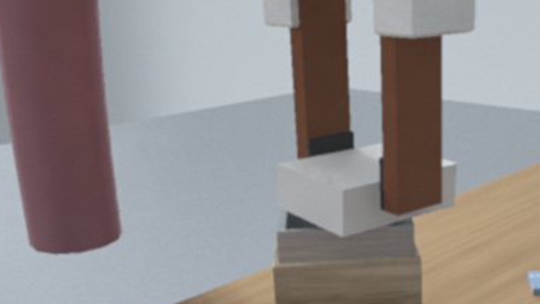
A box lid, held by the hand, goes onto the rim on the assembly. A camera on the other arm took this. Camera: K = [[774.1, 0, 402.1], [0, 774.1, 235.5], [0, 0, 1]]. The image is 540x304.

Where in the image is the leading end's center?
(367, 206)
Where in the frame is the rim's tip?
(344, 213)
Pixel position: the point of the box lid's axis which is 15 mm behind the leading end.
(367, 166)
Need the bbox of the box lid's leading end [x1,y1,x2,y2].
[277, 181, 454, 237]
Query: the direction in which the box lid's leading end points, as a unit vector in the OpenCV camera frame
[-0.03, 0.93, 0.36]
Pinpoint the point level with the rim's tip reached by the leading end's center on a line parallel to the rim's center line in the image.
(367, 211)
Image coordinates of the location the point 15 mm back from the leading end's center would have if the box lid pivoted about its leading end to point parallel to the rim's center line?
(366, 166)
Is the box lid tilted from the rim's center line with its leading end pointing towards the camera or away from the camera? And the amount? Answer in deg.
away, 2 degrees
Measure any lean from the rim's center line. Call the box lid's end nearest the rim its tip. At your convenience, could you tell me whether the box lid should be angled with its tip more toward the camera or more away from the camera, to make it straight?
Toward
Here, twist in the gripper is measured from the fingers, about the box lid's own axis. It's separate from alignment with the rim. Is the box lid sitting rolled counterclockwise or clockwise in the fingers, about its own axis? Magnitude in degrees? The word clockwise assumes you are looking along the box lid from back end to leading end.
0 degrees
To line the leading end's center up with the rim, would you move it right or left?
left
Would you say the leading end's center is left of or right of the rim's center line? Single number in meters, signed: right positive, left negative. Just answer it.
0.0084
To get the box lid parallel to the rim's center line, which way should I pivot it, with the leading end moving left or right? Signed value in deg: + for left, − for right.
-2
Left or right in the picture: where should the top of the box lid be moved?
Left
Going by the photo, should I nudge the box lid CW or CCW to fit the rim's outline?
Nudge it 36° CW.
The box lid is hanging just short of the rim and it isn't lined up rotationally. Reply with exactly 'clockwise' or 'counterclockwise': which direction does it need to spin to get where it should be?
clockwise
